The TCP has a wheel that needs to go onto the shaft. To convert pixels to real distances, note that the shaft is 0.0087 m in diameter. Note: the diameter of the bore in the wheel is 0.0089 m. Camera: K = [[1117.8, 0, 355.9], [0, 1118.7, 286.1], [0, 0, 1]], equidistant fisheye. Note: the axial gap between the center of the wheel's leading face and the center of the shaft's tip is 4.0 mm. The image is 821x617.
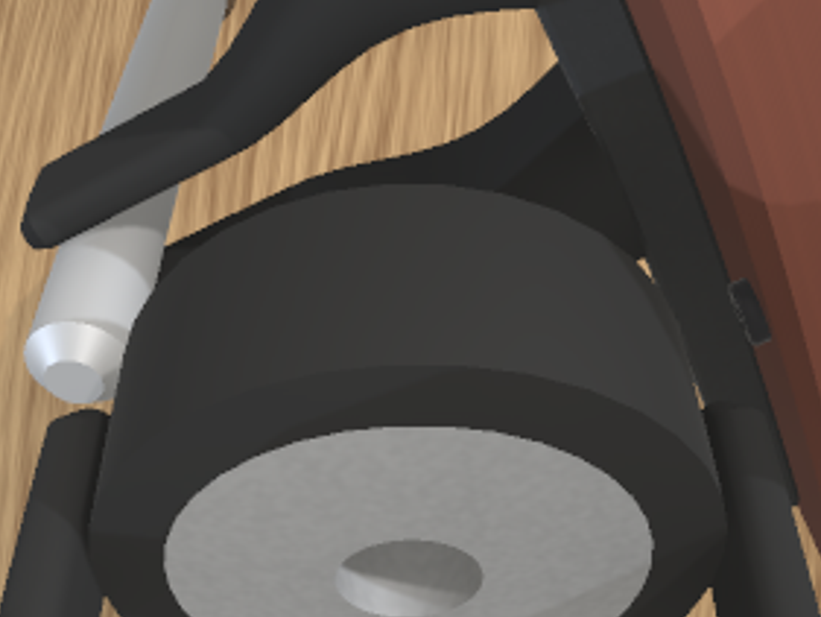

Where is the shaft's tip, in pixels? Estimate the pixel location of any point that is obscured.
(73, 382)

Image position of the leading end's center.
(404, 399)

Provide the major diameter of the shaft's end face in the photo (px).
61

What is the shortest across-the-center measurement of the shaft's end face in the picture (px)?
41

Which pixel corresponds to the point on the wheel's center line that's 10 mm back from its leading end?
(407, 520)

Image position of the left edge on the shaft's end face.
(43, 377)

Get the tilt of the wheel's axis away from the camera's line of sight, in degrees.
49

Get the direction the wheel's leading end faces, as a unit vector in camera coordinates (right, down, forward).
[0.01, -0.68, 0.73]

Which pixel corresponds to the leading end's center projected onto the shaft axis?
(62, 422)

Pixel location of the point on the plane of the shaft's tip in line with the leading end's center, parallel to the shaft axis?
(404, 357)

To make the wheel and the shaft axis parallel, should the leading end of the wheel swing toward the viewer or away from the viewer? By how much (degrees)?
2 deg away

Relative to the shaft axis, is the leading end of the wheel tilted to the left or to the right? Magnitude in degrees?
1 deg left

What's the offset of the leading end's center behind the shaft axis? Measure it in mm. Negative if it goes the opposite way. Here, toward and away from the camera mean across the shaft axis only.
-7.6
